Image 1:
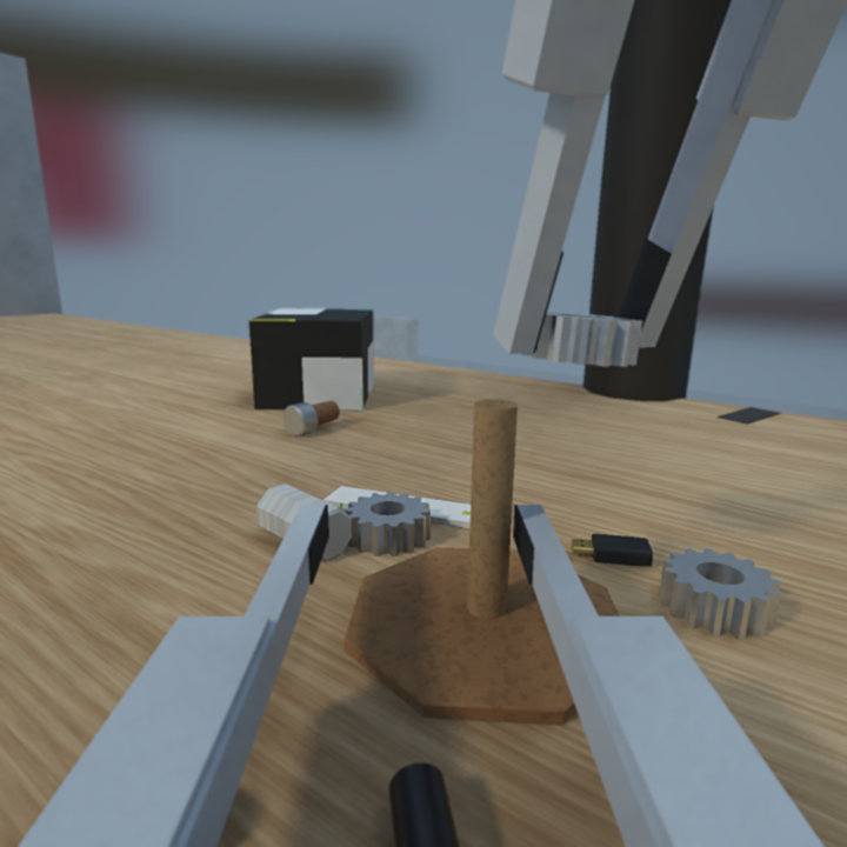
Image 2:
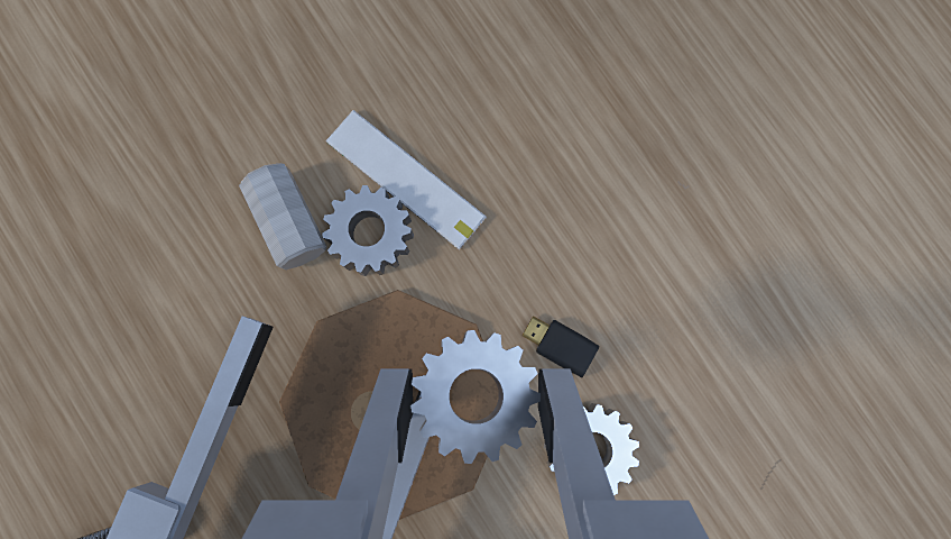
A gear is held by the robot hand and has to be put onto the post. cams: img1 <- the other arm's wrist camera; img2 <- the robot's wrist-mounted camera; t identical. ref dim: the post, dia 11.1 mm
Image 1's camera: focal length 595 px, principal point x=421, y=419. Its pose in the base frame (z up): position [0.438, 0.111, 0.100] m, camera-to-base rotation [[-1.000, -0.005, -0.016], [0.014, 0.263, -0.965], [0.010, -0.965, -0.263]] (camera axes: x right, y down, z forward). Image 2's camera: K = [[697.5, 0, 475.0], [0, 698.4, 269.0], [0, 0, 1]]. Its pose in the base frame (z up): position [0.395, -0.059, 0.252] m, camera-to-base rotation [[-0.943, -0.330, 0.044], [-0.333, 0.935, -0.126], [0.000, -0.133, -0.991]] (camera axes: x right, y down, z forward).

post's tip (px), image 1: x=495, y=404
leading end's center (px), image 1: x=576, y=357
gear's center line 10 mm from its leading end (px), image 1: x=581, y=321
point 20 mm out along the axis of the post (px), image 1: x=499, y=325
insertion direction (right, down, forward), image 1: [-0.01, 0.96, 0.26]
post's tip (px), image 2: x=371, y=412
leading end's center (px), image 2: x=473, y=394
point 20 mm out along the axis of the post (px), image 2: x=359, y=418
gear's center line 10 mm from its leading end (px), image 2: x=476, y=396
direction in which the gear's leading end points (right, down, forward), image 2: [-0.07, 0.14, 0.99]
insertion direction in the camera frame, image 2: [0.00, 0.13, 0.99]
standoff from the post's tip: 9.9 mm
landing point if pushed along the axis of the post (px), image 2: x=473, y=393
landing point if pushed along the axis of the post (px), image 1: x=574, y=393
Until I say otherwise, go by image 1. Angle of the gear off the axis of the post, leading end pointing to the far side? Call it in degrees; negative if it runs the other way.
-3
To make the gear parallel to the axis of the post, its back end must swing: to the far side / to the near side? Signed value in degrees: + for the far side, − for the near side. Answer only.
-3
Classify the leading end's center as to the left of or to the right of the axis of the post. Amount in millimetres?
right, 20.3 mm
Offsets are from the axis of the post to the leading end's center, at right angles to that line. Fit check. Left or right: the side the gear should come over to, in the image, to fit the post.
Left
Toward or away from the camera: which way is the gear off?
Away from the camera
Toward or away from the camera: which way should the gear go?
Toward the camera
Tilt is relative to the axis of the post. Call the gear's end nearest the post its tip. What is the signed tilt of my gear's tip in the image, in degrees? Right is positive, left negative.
-3°
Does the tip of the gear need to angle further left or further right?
Further right
